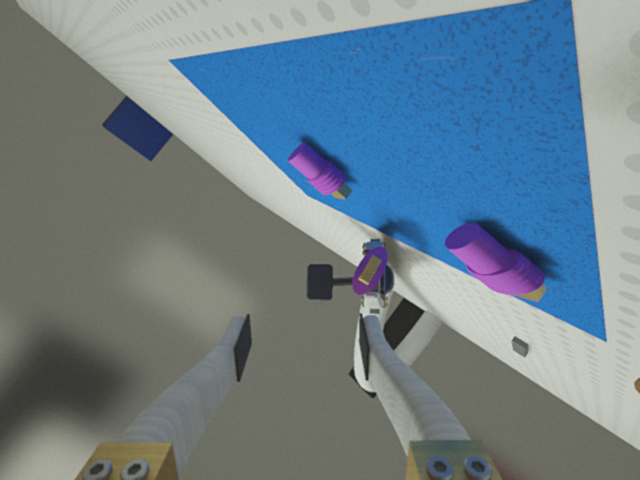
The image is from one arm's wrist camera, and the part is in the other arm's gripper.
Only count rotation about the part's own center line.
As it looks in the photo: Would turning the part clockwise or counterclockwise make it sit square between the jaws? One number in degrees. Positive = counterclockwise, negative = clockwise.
+30
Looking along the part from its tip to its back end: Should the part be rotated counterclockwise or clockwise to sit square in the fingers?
counterclockwise
